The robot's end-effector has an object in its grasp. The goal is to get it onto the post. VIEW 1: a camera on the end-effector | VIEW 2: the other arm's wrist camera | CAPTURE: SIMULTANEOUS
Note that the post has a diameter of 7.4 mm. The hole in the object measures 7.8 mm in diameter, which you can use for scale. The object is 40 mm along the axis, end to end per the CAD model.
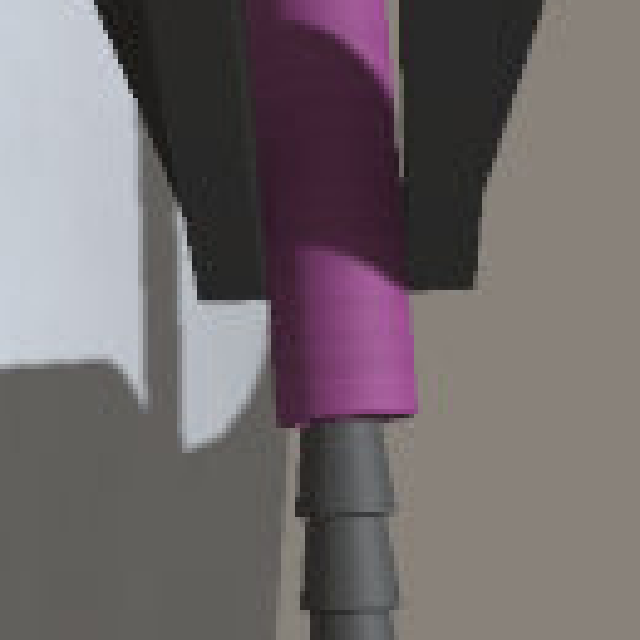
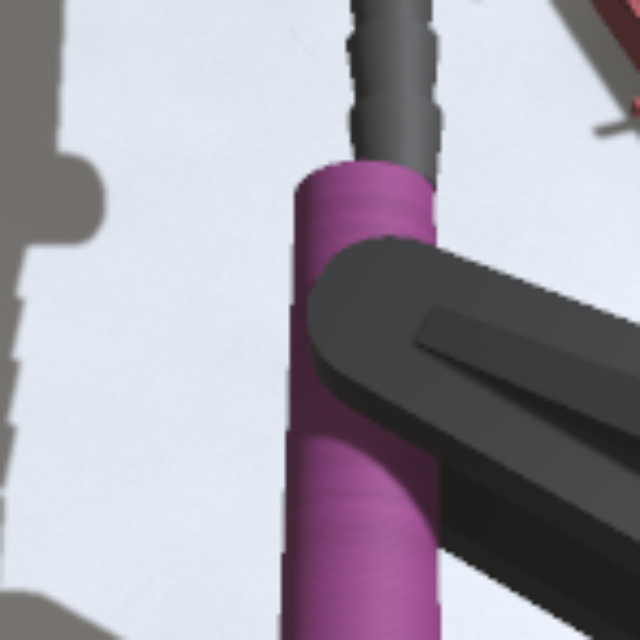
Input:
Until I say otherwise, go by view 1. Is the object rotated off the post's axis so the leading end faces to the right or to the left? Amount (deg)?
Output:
1 deg right

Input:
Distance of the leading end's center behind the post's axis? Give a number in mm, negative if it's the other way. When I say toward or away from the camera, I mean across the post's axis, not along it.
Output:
2.5

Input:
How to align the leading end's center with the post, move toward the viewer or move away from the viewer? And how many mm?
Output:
2.5 mm toward
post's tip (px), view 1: (341, 424)
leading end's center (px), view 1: (347, 421)
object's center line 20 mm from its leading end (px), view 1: (326, 154)
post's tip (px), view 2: (397, 191)
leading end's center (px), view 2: (364, 193)
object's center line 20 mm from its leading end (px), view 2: (361, 448)
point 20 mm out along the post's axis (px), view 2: (405, 443)
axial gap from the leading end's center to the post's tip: 0.3 mm
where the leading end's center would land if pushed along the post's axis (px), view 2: (364, 189)
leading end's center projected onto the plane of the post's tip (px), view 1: (347, 425)

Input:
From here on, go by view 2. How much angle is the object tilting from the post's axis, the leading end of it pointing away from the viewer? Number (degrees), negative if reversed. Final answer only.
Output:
-1
